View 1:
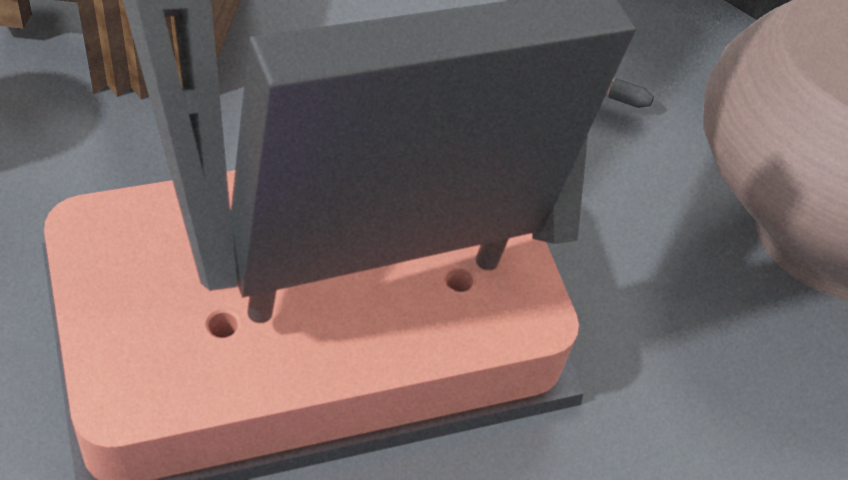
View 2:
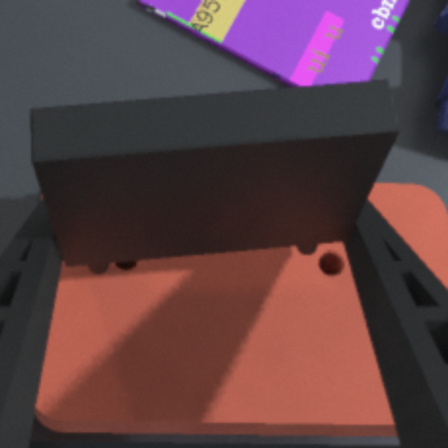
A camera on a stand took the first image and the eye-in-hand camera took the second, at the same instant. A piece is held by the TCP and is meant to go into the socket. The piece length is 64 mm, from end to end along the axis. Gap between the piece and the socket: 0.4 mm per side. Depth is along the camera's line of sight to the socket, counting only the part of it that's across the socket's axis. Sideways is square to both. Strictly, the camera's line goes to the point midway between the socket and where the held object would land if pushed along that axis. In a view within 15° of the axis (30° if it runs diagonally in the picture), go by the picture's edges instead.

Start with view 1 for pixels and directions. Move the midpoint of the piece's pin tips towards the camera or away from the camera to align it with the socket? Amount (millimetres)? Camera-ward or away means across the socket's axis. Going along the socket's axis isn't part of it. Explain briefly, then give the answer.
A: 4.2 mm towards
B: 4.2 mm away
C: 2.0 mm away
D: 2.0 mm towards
View 1: leading end at [377, 287], socket at [344, 300]
View 2: leading end at [203, 255], socket at [229, 260]
Let g be the gap along the axis, d the offset away from view 1's camera, and s the offset to the right in view 1
s ≈ 5.5 mm
In view 1 it looks 2.9 mm out along the axis: 0.53 g + 0.85 d - 0.02 s = 2.9
In view 2 it looks -1.4 mm out along the axis: 0.34 g - 0.94 d - 0.06 s = -1.4
Solving: g = 2.4 mm, d = 2.0 mm
=> D

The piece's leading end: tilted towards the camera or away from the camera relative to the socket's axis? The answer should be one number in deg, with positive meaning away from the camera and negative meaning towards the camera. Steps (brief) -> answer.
If it were straight, the piece would be seen about 33° from end-on
It's seen about 35° from end-on
Its rear end leans 35 - 33 = 2° away from the camera, so its leading end points towards the camera
=> -2

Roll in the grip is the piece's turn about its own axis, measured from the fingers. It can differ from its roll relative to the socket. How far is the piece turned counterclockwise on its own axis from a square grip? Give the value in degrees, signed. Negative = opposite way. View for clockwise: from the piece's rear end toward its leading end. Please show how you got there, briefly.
Across its leading end, its midline runs from [247, 317] to [496, 260]
Square in the fingers, that would run from [244, 306] to [500, 270]
So it's rolled about 5° counterclockwise
=> 5

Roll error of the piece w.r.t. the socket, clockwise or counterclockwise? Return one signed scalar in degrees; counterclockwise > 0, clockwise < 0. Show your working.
Across its leading end, its midline runs from [247, 317] to [496, 260]
Matched to the socket, that would run from [244, 306] to [500, 270]
So it's rolled about 5° counterclockwise
=> 5

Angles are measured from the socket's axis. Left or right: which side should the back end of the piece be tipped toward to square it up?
Left

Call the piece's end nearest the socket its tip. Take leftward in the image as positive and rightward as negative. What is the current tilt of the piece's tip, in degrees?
5°
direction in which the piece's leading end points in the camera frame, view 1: [-0.19, 0.58, 0.79]
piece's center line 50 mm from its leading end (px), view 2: [211, 156]
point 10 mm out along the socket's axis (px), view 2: [235, 245]
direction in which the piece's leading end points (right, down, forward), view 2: [0.00, 0.47, 0.88]
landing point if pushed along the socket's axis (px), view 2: [201, 259]
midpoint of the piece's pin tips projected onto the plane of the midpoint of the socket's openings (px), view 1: [376, 295]

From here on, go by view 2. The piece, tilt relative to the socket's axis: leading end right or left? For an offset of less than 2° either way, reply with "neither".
right
